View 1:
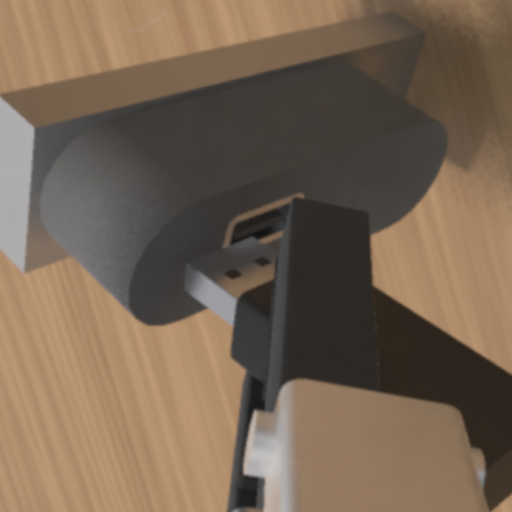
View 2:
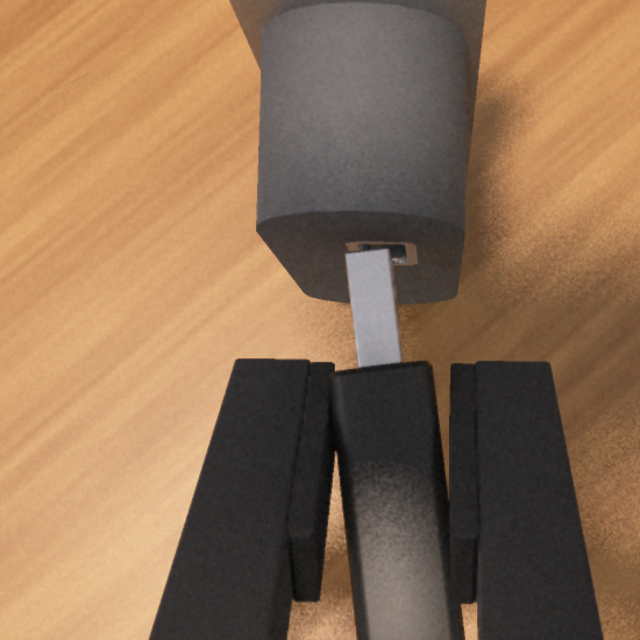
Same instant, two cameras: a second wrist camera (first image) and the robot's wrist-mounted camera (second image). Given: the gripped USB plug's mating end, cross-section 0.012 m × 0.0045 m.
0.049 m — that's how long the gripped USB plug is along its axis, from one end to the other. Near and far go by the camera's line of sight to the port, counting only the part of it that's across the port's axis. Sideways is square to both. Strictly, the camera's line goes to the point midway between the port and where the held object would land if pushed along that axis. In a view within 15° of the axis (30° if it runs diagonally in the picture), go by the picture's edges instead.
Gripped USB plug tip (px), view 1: (218, 262)
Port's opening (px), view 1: (263, 225)
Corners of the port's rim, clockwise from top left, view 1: (234, 223), (298, 198), (291, 226), (227, 252)
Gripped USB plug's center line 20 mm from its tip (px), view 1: (322, 335)
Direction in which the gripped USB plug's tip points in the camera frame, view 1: [-0.72, -0.45, 0.53]
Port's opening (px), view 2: (383, 253)
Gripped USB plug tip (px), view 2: (370, 259)
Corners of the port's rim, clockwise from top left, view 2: (356, 243), (405, 243), (407, 263), (363, 262)
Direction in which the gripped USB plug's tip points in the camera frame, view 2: [-0.12, -0.98, 0.13]
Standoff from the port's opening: 0.0024 m
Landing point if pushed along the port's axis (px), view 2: (370, 236)
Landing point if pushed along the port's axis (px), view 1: (207, 252)

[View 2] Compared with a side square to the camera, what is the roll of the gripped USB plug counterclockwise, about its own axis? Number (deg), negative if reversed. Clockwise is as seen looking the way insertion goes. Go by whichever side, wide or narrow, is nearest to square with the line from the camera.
2

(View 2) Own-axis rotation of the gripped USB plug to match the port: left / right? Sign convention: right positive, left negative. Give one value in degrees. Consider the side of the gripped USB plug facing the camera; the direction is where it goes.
0

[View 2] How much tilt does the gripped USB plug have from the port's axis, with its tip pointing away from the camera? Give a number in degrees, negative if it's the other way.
0

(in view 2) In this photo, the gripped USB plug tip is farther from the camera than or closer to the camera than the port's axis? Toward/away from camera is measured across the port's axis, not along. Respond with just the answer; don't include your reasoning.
Closer

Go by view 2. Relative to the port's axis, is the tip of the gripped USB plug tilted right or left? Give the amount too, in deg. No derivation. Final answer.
7° left
